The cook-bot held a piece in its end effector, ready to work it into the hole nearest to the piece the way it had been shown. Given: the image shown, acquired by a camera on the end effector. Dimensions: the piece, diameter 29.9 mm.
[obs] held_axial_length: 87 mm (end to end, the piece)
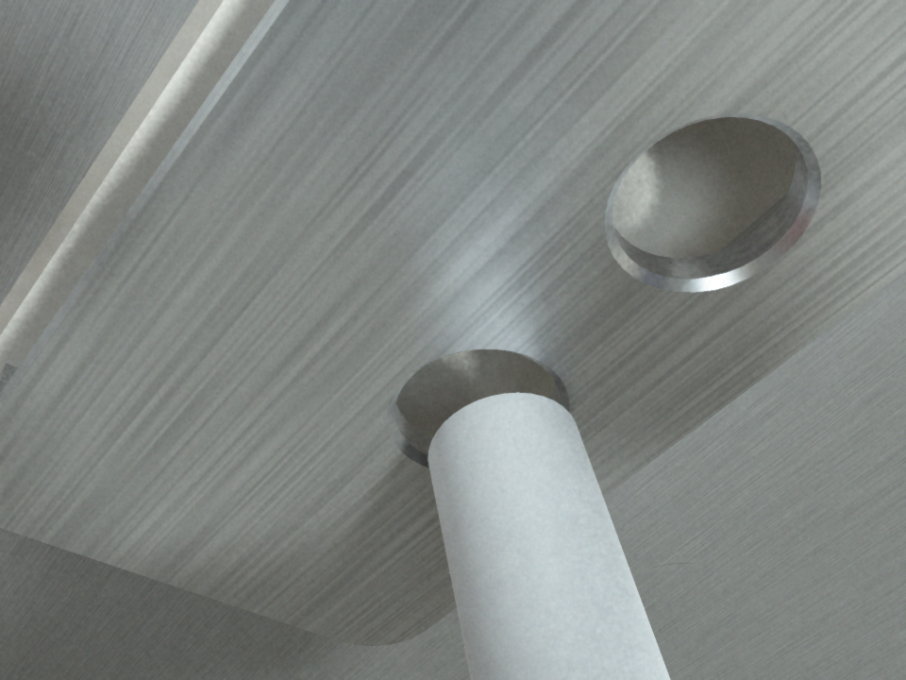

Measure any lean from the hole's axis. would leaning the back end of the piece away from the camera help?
yes
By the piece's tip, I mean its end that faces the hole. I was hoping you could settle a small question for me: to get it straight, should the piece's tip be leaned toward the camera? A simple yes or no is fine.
Yes
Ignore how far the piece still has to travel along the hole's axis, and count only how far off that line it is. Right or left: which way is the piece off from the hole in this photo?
It's off to the right.
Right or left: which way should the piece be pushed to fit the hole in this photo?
It should be pushed to the left.
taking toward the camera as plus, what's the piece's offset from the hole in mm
-4.4 mm
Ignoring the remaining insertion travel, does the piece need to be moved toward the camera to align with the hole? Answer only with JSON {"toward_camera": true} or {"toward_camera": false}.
{"toward_camera": true}
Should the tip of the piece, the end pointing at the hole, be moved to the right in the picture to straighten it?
Yes
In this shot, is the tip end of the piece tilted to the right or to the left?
It's tilted to the left.
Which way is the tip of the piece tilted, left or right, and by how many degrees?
Left, 5.1 degrees
